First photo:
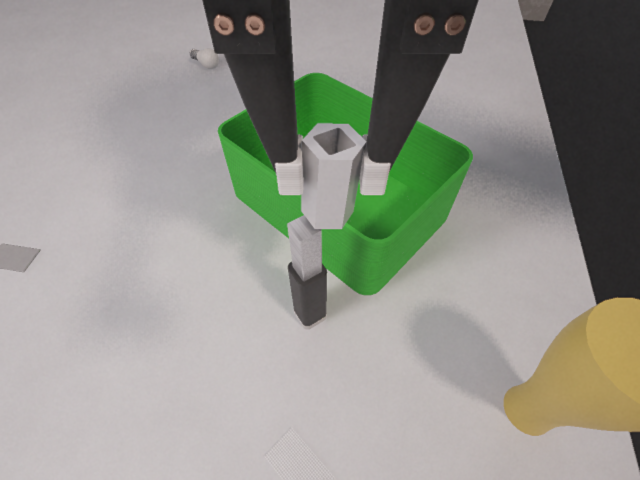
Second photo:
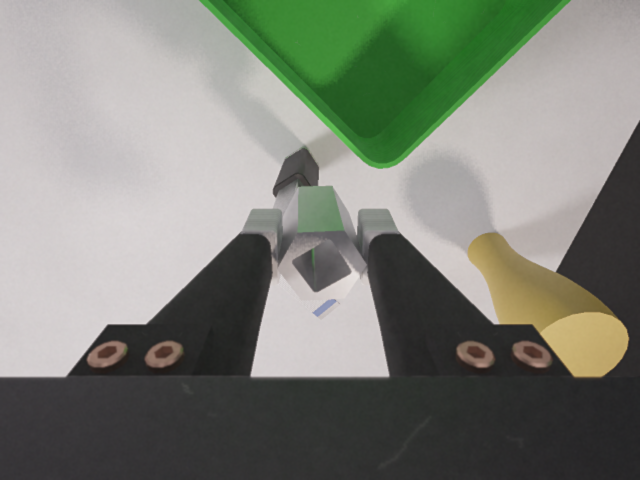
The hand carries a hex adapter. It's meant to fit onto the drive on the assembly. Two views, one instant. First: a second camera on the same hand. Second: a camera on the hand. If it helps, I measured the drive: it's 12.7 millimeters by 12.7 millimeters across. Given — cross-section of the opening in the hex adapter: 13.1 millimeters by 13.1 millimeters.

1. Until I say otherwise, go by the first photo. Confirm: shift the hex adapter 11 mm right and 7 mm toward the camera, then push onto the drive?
No. That move goes the wrong way. Tilt the hex adapter's rear end 3° left, pivoting on its leading end. Shift the hex adapter 11 mm left and 7 mm toward the camera. Then push it straight on.

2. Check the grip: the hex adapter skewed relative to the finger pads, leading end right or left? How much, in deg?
left, 3°
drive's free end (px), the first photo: (304, 226)
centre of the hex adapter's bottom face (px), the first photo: (327, 211)
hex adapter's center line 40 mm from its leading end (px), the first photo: (333, 146)
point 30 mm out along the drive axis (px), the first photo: (301, 183)
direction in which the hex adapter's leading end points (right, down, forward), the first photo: [-0.05, 0.59, 0.80]
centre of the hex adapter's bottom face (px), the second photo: (316, 213)
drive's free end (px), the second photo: (288, 226)
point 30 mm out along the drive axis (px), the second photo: (281, 262)
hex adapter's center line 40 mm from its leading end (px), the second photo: (321, 262)
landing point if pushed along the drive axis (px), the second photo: (316, 210)
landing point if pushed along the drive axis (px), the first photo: (327, 215)
